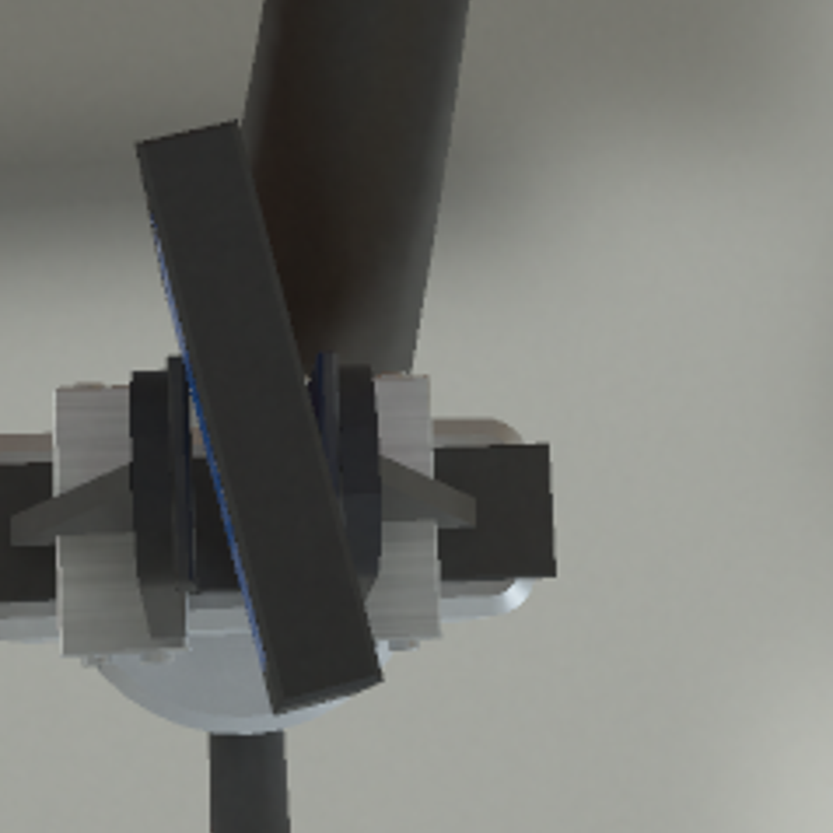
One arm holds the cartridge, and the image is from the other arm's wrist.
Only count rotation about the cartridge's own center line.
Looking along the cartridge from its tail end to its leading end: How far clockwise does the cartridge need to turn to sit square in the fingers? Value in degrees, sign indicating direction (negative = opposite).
-12
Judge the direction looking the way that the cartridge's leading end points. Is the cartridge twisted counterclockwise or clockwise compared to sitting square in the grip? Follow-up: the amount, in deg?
clockwise, 12°
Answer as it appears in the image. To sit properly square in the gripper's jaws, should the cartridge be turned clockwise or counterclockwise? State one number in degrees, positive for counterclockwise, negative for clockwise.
-12
